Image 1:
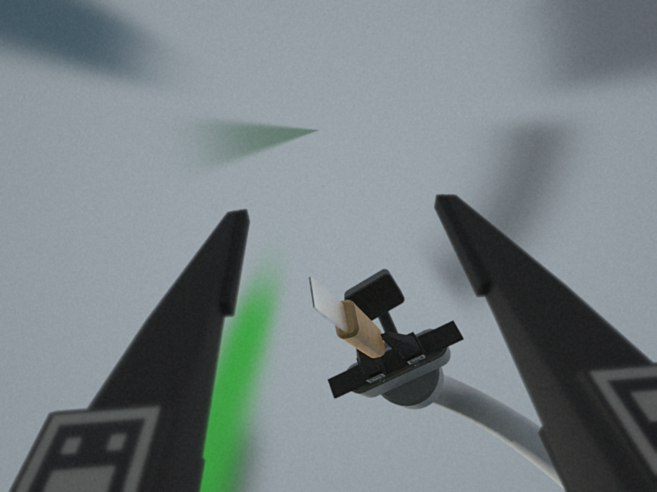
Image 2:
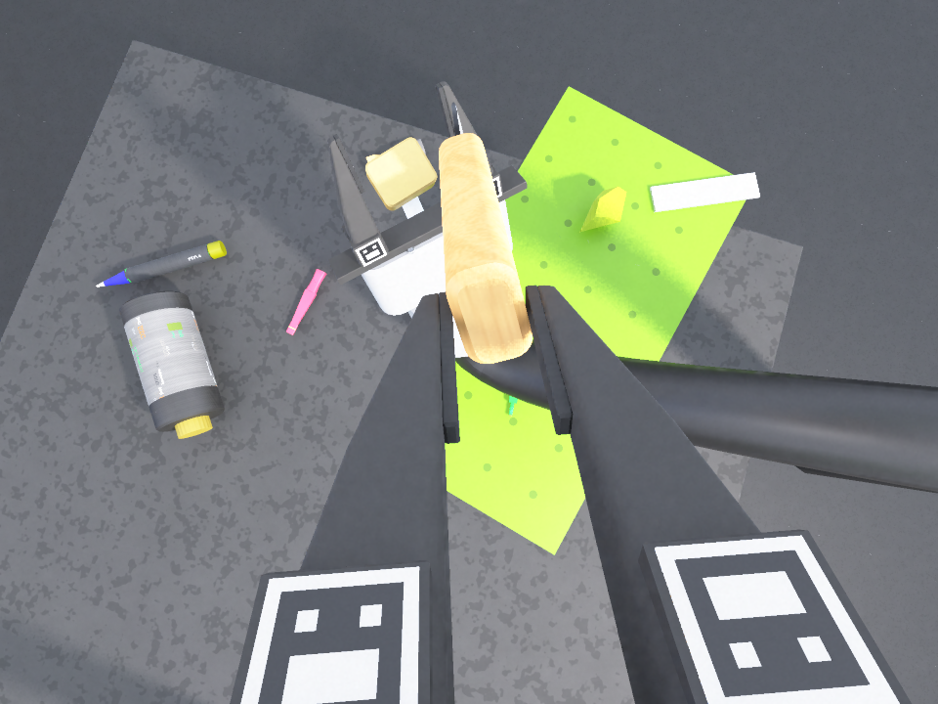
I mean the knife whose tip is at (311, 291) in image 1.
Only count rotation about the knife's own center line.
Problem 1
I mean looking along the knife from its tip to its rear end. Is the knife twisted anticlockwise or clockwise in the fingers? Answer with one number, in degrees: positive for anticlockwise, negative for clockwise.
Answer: -12
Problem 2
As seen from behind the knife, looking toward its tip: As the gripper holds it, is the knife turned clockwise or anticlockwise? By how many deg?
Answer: 12 degrees anticlockwise
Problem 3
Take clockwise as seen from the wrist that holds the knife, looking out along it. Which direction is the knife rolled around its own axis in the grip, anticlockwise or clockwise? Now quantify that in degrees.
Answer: 12 degrees anticlockwise
